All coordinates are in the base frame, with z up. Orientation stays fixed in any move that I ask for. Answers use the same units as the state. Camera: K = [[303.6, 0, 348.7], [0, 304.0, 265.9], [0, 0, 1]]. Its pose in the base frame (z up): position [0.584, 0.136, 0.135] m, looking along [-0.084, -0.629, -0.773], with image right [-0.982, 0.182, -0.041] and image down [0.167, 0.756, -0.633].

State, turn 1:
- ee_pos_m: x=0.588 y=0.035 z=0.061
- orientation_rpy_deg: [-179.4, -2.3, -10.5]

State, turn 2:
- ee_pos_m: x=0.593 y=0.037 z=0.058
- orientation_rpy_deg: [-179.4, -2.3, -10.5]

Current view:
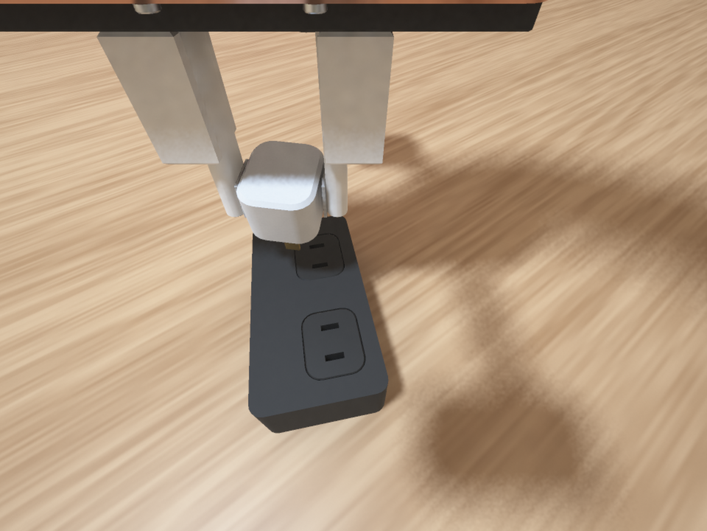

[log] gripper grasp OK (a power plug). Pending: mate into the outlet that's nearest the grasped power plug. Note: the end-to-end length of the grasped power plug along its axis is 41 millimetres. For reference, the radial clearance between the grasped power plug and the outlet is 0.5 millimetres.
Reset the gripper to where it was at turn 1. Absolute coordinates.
x=0.588 y=0.035 z=0.061
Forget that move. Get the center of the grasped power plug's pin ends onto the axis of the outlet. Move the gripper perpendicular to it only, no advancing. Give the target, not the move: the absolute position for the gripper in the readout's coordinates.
x=0.584 y=0.042 z=0.058
